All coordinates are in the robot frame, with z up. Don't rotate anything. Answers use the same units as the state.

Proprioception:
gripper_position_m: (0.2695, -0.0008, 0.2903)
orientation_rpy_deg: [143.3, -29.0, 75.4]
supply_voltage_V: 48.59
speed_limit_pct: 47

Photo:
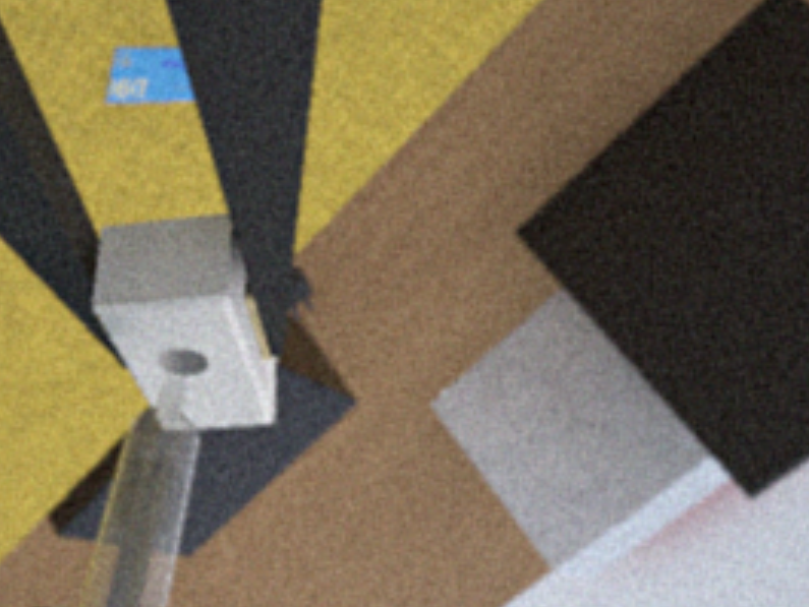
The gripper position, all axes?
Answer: (0.2695, -0.0008, 0.2903)
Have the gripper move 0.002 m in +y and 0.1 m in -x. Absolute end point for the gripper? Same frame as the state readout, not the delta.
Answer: (0.1695, 0.0012, 0.2903)
